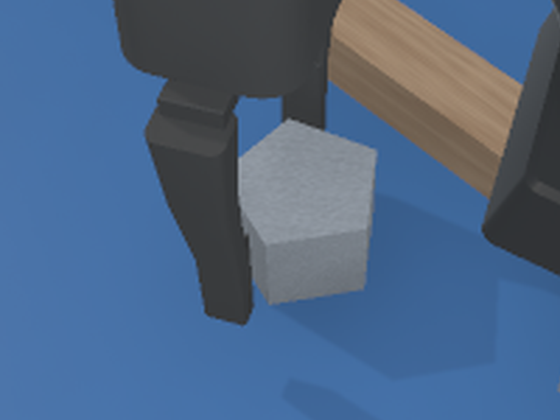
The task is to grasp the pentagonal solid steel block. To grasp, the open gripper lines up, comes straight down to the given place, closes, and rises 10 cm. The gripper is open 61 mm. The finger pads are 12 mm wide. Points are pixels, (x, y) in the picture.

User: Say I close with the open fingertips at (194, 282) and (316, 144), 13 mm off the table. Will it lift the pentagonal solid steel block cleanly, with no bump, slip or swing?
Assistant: Yes.
